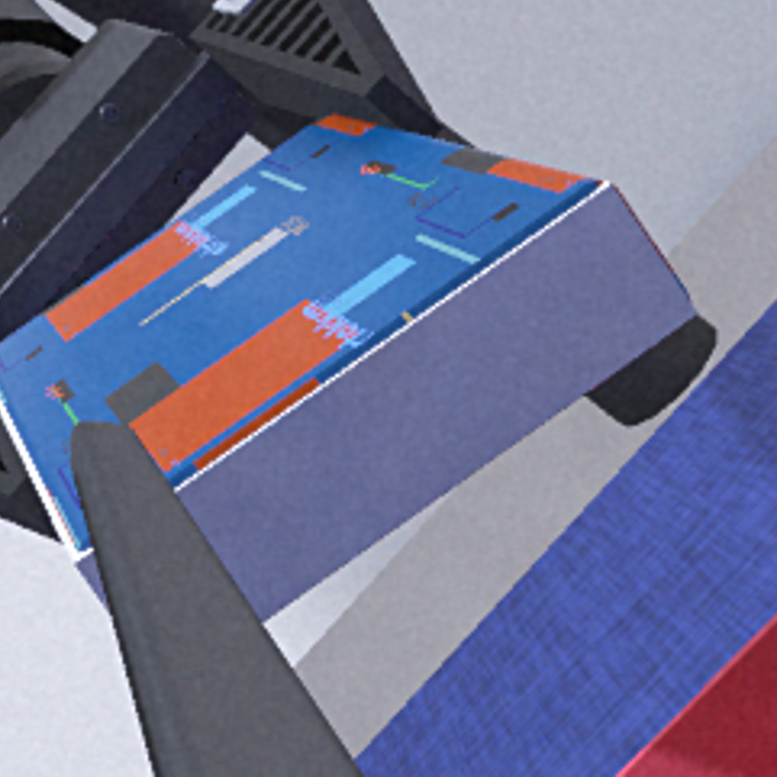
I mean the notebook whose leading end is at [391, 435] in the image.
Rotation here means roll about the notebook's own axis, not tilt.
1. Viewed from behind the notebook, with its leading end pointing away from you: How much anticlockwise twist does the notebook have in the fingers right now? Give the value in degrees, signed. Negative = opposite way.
14

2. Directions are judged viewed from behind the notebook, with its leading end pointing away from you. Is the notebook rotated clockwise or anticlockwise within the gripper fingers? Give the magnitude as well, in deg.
14° anticlockwise
